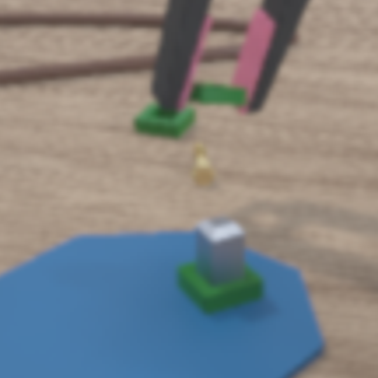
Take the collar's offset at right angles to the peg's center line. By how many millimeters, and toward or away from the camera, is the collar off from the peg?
53.8 mm away from the camera.
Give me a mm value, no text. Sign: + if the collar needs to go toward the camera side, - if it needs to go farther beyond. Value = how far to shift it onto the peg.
53.8
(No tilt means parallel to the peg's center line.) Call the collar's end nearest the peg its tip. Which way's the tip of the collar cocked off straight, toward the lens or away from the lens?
Toward
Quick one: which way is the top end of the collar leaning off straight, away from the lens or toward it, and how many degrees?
Away from the lens, 19°
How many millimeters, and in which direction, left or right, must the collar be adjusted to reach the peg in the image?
3.6 mm, right
